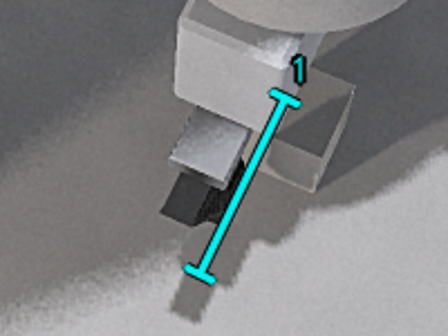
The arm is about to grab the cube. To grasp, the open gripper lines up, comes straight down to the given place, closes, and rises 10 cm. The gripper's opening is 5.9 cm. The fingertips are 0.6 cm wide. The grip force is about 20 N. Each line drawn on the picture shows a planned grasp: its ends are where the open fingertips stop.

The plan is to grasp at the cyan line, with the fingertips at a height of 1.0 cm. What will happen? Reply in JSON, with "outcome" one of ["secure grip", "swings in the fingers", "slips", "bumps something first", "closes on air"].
{"outcome": "bumps something first"}
